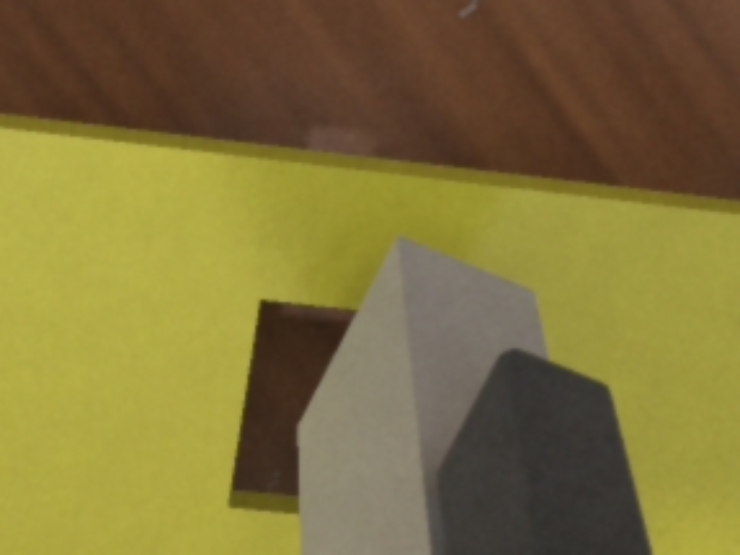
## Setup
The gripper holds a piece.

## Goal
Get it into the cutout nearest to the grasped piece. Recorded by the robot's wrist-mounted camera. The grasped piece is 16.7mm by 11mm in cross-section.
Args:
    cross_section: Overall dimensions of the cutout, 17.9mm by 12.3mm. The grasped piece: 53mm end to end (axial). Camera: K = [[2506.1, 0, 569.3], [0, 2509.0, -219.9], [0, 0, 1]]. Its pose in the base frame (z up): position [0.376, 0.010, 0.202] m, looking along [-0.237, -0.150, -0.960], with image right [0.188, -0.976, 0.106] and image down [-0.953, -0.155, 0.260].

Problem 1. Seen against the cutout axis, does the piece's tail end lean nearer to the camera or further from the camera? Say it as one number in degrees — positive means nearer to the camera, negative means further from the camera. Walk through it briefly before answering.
If it were straight, the piece would be seen about 28° from end-on
It's seen about 29° from end-on
Its tail end leans 29 - 28 = 1° further from the camera, so its tip points nearer to the camera
Answer: -1
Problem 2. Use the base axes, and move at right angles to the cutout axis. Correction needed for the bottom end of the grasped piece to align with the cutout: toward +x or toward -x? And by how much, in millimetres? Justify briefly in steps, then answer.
Move to the right ≈ -7.2 mm, along [0.22, -0.98, 0.00]
Move further from the camera ≈ 9.5 mm, along [-0.98, -0.22, 0.00]
x: -7.2 × 0.22 + 9.5 × -0.98 = -10.9 mm
Answer: -x, 10.9 mm
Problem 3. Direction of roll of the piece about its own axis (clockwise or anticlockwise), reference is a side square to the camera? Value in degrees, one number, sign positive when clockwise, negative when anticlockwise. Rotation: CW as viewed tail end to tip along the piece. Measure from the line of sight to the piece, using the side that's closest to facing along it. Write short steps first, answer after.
Across its tip, its midline runs from (347, 331) to (483, 385)
Square to the camera, that would run from (340, 368) to (491, 348)
So it's rolled about 32° clockwise
Answer: 32
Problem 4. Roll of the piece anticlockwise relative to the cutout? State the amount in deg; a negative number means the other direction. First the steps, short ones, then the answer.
Across its tip, its midline runs from (347, 331) to (483, 385)
Matched to the cutout, that would run from (340, 350) to (490, 365)
So it's rolled about 17° clockwise
Answer: -17
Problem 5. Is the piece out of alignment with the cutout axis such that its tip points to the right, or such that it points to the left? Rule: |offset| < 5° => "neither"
neither
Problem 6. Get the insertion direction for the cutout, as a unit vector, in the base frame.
[0.00, 0.00, -1.00]
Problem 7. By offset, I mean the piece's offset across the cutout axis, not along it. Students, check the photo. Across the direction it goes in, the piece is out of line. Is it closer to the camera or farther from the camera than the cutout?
Closer
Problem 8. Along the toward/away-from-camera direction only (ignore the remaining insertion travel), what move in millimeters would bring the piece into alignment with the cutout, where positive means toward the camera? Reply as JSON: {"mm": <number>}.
{"mm": -9.5}
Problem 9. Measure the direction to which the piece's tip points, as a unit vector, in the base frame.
[0.01, 0.01, -1.00]
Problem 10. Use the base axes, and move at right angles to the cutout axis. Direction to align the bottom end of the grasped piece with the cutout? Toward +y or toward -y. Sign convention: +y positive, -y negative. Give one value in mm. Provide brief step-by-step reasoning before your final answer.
Move to the right ≈ -7.2 mm, along [0.22, -0.98, 0.00]
Move further from the camera ≈ 9.5 mm, along [-0.98, -0.22, 0.00]
y: -7.2 × -0.98 + 9.5 × -0.22 = 5.0 mm
Answer: 5.0
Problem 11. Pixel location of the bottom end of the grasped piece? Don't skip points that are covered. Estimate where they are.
(415, 358)
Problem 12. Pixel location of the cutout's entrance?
(322, 412)
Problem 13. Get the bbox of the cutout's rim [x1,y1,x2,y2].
[227, 299, 419, 522]
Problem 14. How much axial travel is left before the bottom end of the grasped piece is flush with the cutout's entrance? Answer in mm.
10.2 mm
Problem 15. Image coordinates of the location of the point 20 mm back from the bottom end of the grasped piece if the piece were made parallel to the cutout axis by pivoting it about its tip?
(430, 505)
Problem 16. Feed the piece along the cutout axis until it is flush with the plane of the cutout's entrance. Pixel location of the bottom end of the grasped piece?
(409, 294)
